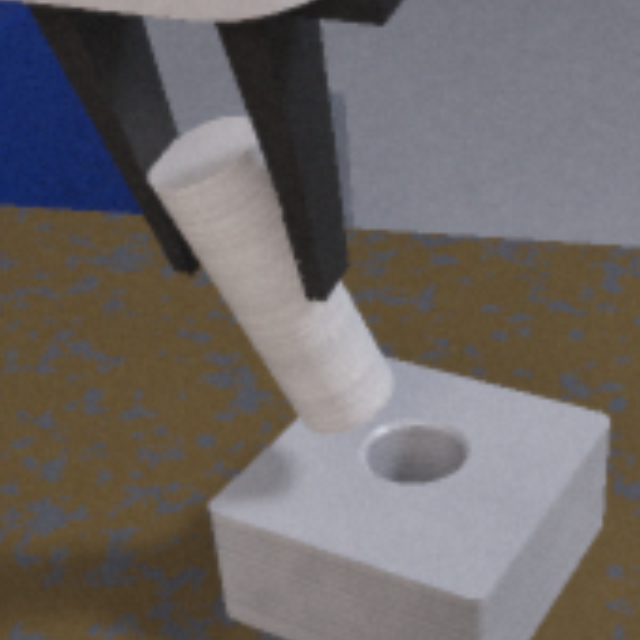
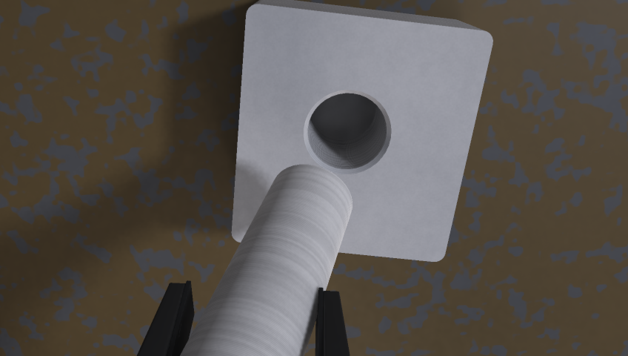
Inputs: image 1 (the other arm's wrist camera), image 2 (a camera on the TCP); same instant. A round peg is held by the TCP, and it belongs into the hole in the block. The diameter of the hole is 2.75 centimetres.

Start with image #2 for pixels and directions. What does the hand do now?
Tilt the round peg's back end 16.4 degrees to the right and 14.2 degrees toward the viewer, pivoting on its leading end. Shift the round peg 14 mm to the right and 13 mm toward the viewer. Then push it straight in.
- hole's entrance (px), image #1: (414, 450)
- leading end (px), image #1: (346, 396)
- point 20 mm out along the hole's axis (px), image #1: (412, 389)
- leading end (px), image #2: (311, 198)
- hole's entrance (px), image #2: (347, 133)
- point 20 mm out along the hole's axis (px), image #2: (351, 151)
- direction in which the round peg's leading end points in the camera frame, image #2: [0.26, -0.58, 0.77]
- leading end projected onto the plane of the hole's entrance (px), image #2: (311, 171)
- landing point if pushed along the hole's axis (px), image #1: (352, 470)
